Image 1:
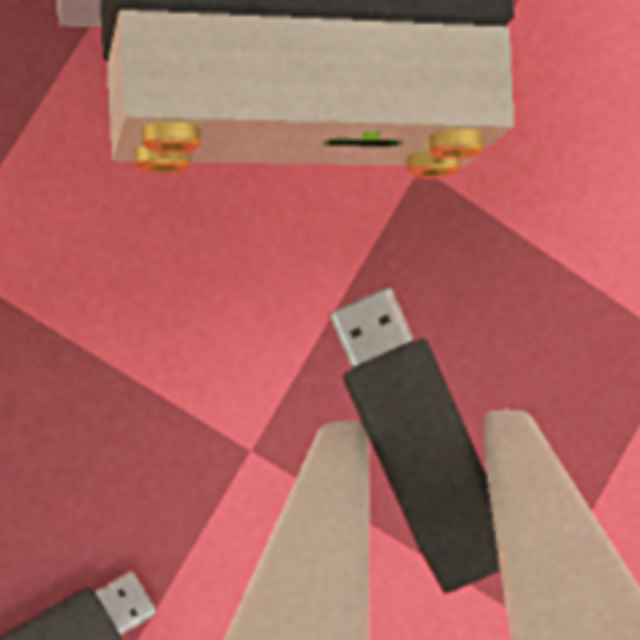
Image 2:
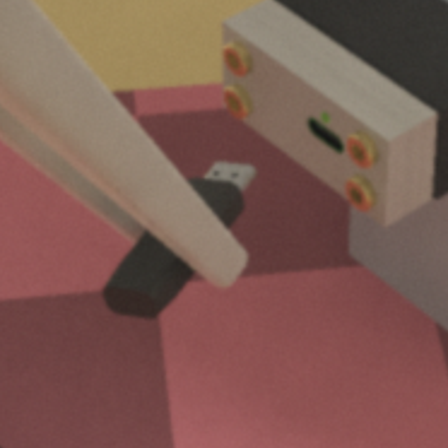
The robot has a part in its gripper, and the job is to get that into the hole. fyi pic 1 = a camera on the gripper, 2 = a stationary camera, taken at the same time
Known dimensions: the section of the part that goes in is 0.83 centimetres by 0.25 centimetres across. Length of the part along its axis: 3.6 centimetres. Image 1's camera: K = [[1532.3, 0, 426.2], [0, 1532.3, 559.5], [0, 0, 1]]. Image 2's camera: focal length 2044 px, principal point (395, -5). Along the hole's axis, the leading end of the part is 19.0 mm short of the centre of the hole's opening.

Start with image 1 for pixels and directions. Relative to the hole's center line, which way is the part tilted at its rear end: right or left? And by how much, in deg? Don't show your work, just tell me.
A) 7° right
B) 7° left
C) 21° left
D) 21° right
D

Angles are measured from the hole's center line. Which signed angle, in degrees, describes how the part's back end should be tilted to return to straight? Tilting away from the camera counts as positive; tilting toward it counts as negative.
-6°

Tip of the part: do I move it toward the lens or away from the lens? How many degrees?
Away from the lens, 6°

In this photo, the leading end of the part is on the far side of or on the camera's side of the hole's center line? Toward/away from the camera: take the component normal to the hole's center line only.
camera's side

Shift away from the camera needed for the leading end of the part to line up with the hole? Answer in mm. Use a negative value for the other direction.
2.2

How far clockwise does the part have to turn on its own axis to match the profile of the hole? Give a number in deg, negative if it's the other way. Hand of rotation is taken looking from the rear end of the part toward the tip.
16

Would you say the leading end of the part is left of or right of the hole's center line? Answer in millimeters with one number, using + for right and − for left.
-1.4

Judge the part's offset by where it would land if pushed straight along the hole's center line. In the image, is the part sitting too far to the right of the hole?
No
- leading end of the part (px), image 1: (358, 300)
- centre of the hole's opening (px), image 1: (362, 142)
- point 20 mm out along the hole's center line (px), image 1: (370, 311)
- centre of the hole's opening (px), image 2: (325, 135)
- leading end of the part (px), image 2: (236, 168)
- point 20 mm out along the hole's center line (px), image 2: (238, 184)
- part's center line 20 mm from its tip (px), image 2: (179, 240)
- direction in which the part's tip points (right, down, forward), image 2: [0.41, -0.53, 0.74]
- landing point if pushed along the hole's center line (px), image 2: (318, 122)
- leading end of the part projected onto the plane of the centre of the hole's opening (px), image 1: (351, 138)
